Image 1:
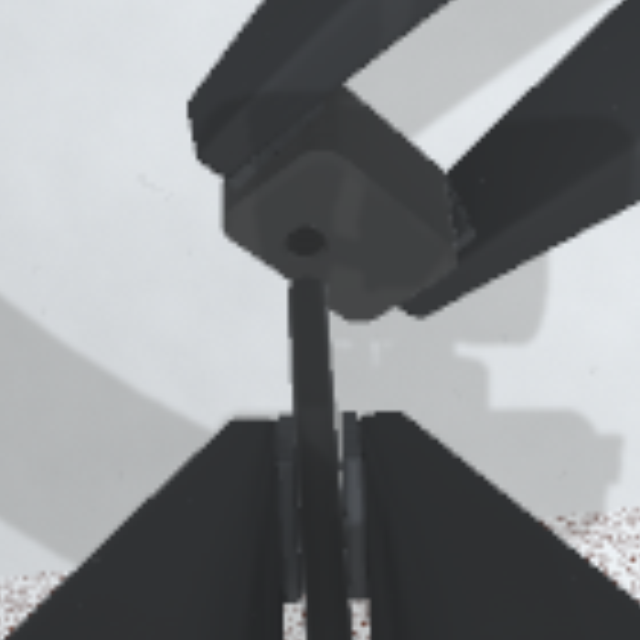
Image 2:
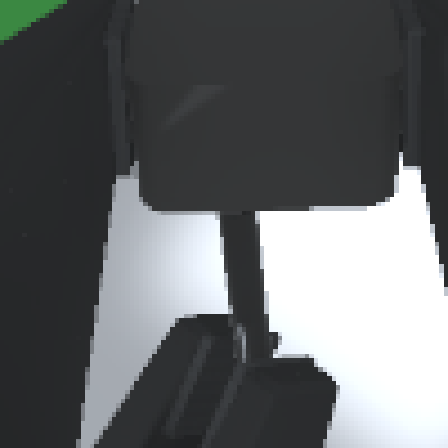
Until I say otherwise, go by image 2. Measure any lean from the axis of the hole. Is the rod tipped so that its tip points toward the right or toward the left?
Its tip points toward the left.
